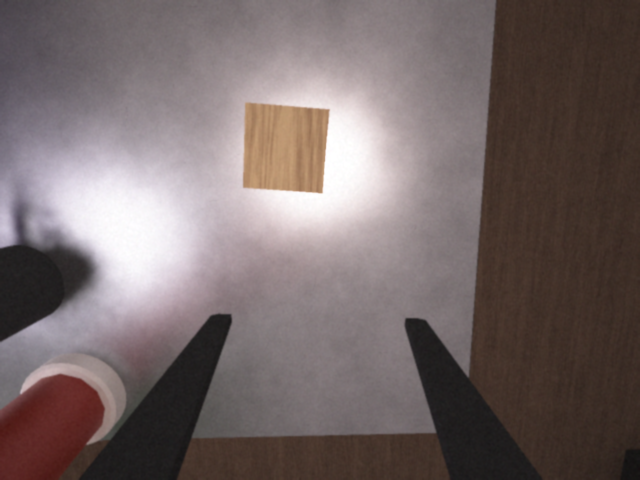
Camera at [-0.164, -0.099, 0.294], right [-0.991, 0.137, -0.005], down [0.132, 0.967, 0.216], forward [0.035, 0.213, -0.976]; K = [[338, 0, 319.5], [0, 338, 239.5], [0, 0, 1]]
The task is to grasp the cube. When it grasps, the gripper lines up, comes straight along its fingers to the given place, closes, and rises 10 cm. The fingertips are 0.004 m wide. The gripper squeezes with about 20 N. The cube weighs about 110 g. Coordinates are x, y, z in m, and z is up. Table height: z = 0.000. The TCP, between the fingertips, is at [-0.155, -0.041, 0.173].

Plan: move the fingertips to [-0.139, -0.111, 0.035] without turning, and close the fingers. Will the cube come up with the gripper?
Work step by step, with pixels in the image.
Open fingertips: [241, 151] and [331, 153]
Their height above the table: 0.035 m
Way in: clear.
The fingers overlap it by 0.023 m from their tips.
Width at the pads: 0.056 m
Once gripped, the pads press on it head-on.
Weight: about 110 g
Center of mass: [289, 151]
The pads can hold that.
Answer: Yes.

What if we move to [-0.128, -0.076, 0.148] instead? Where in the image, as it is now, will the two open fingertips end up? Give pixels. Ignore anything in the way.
[170, 227] and [322, 231]
